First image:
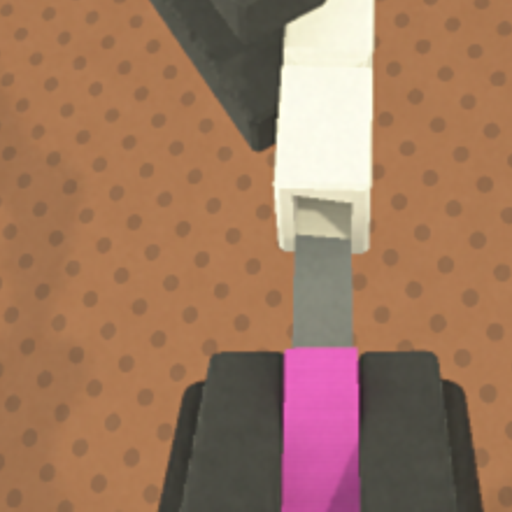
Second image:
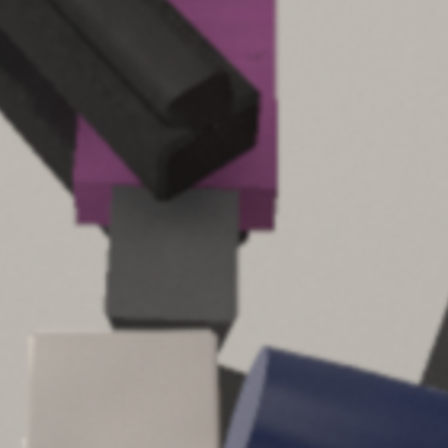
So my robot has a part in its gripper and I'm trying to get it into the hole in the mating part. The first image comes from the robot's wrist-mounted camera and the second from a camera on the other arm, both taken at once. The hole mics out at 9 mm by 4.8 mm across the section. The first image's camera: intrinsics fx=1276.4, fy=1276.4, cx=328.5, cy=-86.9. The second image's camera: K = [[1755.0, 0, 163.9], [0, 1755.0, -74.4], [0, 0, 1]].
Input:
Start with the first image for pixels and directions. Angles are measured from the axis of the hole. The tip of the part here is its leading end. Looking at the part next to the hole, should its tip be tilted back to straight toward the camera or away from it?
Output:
Its tip should be tilted back away from the camera.

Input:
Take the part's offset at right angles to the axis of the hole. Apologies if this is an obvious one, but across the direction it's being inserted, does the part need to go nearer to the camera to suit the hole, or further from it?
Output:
nearer

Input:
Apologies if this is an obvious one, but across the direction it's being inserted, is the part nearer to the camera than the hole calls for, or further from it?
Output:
further

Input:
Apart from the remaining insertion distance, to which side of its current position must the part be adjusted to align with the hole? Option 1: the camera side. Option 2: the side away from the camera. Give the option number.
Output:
1

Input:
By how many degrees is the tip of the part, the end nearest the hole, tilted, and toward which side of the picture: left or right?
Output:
2° to the left

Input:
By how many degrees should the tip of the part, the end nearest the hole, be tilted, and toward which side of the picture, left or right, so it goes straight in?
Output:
2° to the right
